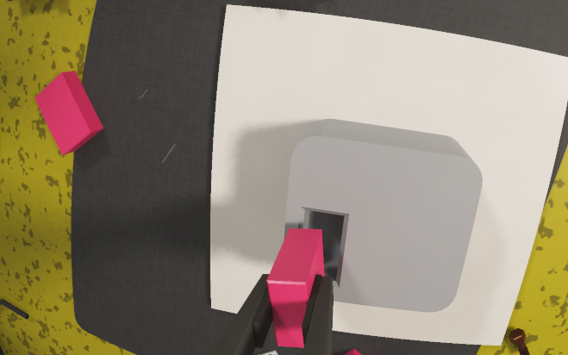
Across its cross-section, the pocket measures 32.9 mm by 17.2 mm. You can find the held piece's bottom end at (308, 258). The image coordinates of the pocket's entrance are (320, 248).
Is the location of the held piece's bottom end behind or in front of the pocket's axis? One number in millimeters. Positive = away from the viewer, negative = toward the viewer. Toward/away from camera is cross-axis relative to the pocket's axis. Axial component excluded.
+2.8

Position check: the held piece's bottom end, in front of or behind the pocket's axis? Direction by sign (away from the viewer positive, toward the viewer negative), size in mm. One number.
+2.8

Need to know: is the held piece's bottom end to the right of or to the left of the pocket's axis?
Left

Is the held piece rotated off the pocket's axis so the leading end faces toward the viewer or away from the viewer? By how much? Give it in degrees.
3 deg toward

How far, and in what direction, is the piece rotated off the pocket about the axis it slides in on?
8 degrees counterclockwise

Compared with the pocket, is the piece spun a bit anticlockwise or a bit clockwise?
anticlockwise

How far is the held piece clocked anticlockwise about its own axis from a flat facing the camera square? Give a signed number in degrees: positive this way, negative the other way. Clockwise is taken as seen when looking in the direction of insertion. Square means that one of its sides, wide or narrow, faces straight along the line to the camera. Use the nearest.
+19

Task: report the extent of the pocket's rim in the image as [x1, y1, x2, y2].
[298, 211, 344, 283]

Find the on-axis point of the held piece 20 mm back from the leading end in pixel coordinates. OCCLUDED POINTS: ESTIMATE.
(300, 284)

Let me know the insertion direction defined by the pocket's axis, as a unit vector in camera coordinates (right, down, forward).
[0.00, -0.22, 0.97]

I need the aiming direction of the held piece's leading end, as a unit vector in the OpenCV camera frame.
[0.01, -0.27, 0.96]

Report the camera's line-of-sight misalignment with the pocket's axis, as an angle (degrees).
27

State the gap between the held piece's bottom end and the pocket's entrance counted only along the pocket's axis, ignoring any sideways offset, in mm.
7.1

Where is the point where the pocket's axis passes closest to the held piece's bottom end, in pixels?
(318, 255)

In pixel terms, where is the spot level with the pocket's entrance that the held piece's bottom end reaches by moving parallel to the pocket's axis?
(310, 251)

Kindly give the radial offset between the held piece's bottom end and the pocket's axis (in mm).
4.7
